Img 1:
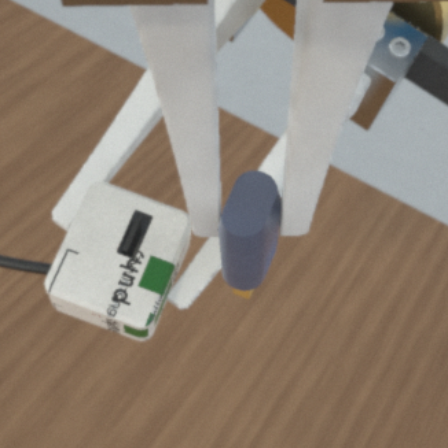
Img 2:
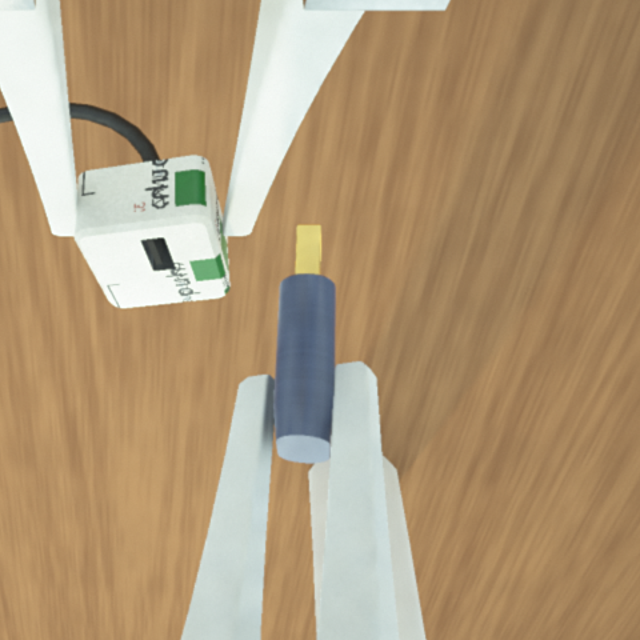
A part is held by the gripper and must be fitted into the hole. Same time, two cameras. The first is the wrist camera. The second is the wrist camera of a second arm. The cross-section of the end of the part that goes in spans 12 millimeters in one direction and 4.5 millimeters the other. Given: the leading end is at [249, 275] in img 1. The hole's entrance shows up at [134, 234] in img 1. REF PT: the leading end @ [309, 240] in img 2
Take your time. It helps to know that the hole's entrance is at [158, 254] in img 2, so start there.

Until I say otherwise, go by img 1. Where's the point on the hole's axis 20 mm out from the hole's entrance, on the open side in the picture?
[133, 203]
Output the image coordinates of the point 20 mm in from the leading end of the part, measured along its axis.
[249, 245]
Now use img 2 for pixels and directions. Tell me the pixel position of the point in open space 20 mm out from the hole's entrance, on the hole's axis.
[158, 342]
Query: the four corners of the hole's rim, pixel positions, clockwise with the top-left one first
[139, 239], [164, 236], [176, 269], [153, 271]
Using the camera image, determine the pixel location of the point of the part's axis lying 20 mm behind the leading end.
[306, 332]
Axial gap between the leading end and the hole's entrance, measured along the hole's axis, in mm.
1.0 mm
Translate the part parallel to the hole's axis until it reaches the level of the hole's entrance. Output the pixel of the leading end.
[308, 236]
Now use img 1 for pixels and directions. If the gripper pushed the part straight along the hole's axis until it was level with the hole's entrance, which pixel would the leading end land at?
[249, 276]
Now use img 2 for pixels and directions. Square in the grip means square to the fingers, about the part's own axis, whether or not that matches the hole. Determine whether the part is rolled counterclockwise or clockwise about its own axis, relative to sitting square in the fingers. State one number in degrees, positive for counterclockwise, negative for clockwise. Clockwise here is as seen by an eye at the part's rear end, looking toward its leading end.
-23
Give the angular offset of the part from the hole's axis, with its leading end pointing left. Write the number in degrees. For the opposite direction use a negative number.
-7
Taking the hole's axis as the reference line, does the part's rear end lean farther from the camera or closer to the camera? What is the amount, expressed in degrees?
1° farther
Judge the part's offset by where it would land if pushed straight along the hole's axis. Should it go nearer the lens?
No
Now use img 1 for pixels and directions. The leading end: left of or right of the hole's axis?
Right
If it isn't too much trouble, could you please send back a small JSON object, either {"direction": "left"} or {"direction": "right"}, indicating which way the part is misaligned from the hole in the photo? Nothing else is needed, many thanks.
{"direction": "right"}
